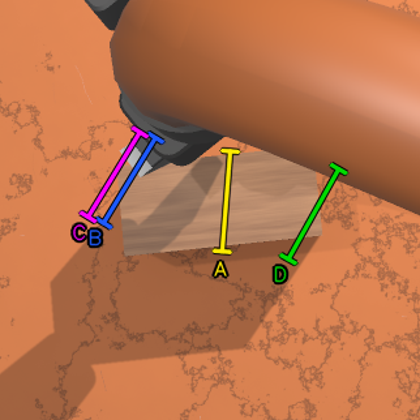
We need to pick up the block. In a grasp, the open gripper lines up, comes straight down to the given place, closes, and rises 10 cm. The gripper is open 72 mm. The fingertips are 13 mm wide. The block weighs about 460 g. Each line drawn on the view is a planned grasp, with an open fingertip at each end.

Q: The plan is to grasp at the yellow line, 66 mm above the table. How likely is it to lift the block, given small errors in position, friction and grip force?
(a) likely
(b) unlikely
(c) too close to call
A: a
